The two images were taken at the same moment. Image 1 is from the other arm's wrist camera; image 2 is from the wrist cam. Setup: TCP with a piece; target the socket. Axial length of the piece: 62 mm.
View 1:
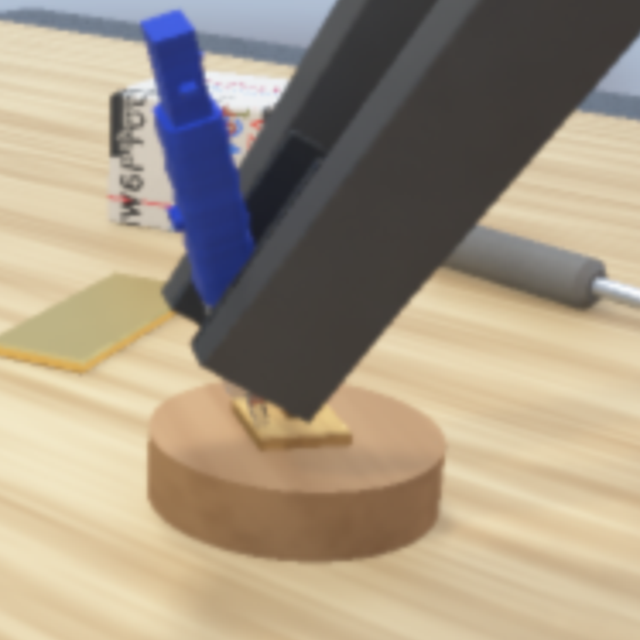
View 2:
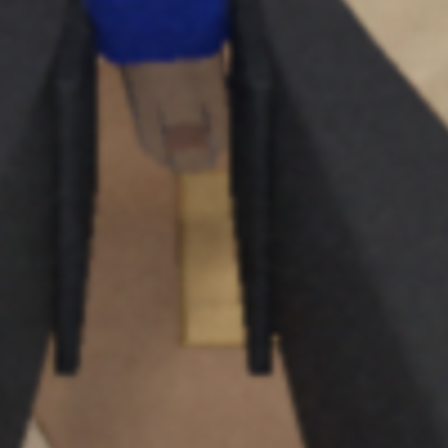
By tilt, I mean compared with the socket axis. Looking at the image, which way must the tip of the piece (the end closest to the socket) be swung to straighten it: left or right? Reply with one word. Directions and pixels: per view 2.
left

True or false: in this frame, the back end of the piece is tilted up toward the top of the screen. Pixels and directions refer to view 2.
True

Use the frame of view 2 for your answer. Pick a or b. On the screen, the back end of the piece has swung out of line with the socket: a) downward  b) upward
b

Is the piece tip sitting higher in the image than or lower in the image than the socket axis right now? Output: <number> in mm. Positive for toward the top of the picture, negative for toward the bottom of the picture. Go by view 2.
7

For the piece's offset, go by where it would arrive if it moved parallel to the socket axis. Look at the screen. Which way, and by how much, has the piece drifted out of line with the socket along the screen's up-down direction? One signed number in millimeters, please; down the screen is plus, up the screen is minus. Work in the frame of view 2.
-7 mm

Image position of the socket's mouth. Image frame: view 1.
(290, 413)

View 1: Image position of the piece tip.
(259, 419)

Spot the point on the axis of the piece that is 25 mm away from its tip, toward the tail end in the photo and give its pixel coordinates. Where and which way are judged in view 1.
(226, 276)

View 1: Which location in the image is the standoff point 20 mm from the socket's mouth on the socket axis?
(298, 284)

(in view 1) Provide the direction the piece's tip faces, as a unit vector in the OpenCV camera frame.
[0.25, 0.79, 0.56]

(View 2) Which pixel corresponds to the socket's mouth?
(271, 254)

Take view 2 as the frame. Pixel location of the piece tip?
(193, 163)

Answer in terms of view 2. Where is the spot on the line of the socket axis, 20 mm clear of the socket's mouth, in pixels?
(315, 223)

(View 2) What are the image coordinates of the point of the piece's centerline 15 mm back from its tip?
(174, 74)

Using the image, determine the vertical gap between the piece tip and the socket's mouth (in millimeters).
2

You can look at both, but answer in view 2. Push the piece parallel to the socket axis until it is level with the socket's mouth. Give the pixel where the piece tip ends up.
(190, 168)

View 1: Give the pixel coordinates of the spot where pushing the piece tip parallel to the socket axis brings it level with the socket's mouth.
(258, 434)

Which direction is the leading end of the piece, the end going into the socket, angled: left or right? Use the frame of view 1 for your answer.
right

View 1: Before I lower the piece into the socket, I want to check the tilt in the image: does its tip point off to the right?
Yes
